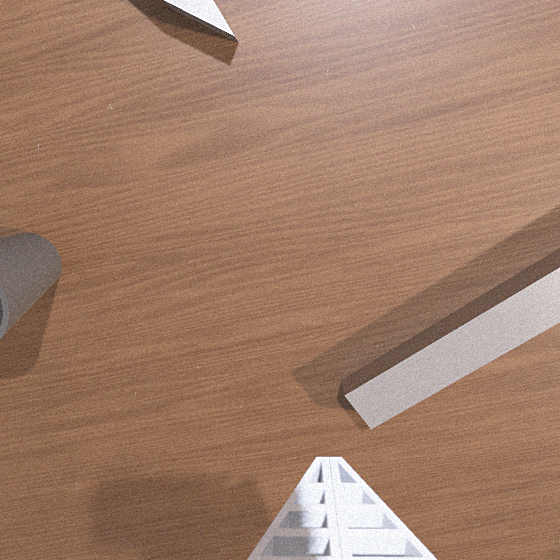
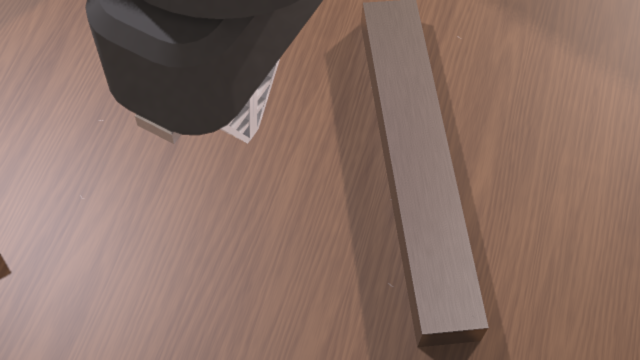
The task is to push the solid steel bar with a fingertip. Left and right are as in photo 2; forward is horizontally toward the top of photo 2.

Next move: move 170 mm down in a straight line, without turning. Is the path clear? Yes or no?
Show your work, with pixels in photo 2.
Path of the gripper's tip: (243, 131) to (259, 302)
Height above the table: 191 mm to 21 mm
Nothing is in the way.
Answer: Yes
